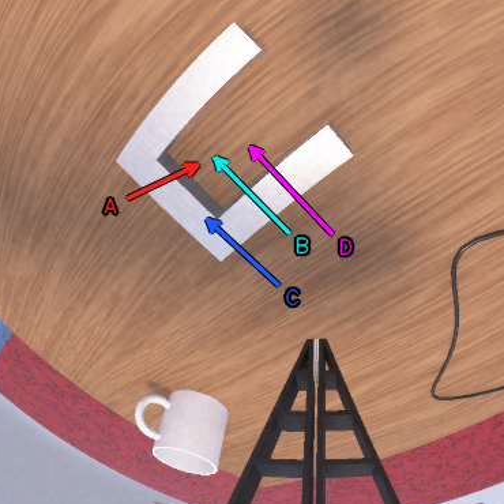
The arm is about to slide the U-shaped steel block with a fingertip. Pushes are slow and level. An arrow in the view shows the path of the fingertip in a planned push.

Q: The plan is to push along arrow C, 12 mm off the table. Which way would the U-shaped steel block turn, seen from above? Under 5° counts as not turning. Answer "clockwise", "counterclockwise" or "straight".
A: clockwise
